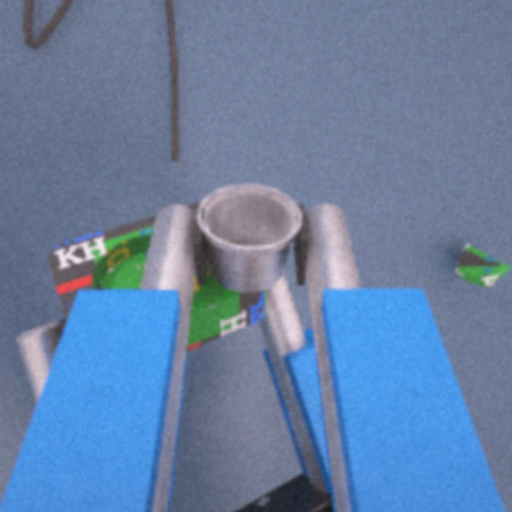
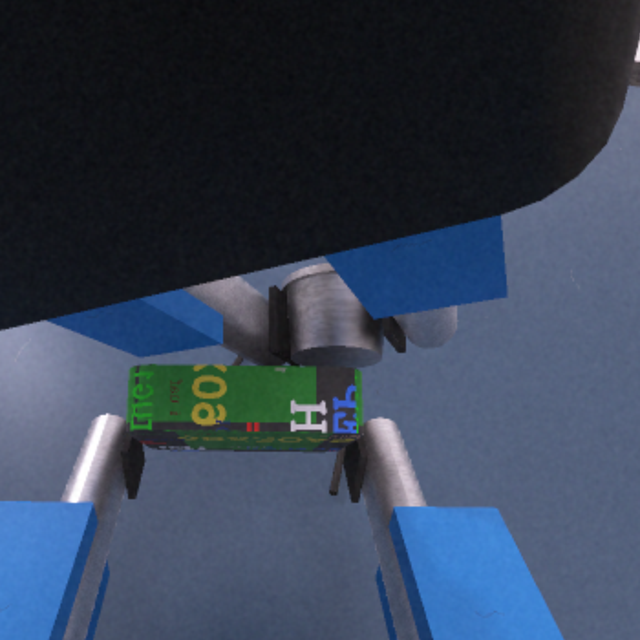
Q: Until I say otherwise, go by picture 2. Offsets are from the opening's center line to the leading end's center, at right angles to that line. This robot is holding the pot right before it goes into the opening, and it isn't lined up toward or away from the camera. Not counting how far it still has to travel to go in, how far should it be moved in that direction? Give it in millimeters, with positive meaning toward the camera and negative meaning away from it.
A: -13 mm
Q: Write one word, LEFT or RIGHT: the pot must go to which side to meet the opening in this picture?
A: LEFT
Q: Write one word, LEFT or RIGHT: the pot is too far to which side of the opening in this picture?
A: RIGHT
